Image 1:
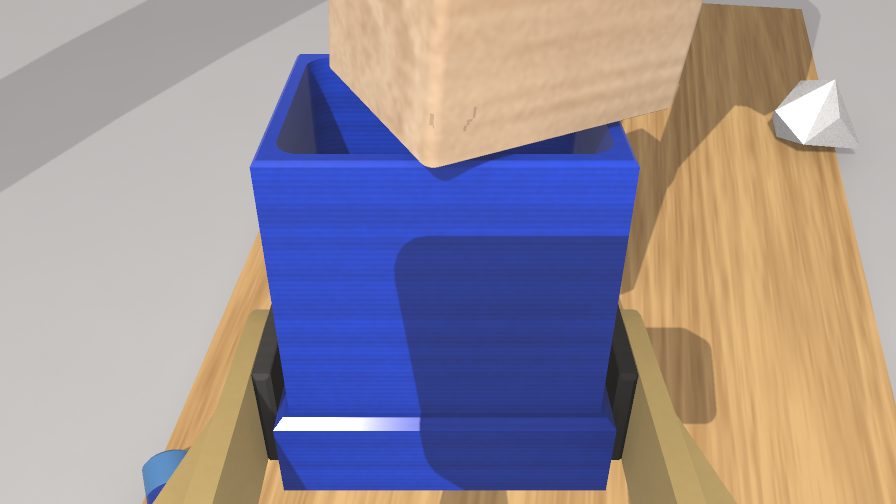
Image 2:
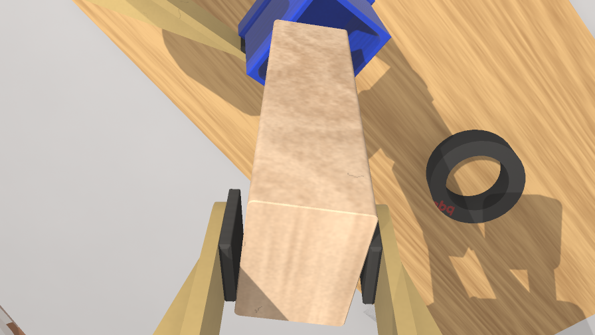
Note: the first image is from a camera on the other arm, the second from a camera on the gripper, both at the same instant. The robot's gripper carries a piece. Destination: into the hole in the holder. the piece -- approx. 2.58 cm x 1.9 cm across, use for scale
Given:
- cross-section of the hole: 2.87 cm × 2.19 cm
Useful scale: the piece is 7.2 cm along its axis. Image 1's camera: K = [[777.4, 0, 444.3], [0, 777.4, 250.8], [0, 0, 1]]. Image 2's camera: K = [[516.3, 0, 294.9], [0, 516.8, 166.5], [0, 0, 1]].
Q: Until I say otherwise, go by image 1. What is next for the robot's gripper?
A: Swing the piece's rear end 5° left and 5° farther from the camera, pivoting on its leading end. Turn it 30° clockwise, as seen from its rear end. Move the piece 0.0051 m left and 0.0013 m farther from the camera. Then guide it straight in.
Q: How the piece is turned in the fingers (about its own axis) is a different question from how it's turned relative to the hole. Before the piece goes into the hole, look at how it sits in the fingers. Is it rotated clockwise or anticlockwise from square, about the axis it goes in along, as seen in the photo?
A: It's rotated clockwise from square.
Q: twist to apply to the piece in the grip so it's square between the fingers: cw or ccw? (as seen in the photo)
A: ccw
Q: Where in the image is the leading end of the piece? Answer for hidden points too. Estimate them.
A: [499, 86]
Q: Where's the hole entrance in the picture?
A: [444, 100]
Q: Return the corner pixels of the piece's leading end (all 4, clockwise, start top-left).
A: [326, 65], [551, 24], [676, 107], [427, 171]
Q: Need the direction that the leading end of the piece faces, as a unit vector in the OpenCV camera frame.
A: [-0.08, 0.77, 0.63]
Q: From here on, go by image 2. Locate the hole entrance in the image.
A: [318, 56]
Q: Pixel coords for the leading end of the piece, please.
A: [303, 70]
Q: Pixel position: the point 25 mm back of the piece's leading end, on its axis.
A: [302, 118]
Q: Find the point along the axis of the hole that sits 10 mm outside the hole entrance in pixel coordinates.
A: [323, 72]
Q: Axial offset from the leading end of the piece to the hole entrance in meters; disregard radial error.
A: 0.0020 m
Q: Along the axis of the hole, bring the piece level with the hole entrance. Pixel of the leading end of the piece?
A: [302, 67]
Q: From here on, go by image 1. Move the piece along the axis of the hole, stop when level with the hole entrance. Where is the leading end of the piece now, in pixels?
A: [498, 106]
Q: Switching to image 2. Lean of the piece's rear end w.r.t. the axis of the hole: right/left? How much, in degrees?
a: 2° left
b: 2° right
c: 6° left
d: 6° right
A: c
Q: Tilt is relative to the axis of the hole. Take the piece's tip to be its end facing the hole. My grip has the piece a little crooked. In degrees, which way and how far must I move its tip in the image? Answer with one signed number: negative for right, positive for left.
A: 6°
